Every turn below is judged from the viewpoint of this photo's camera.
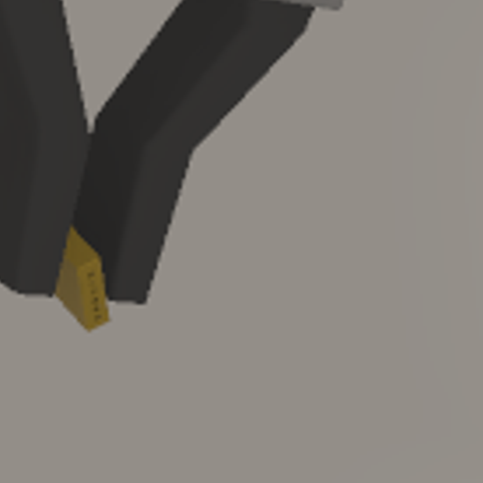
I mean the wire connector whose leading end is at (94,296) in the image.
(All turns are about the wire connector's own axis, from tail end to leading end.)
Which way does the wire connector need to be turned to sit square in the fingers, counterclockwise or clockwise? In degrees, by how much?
clockwise, 30.6 deg

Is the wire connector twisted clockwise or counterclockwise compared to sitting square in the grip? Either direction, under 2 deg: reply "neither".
counterclockwise
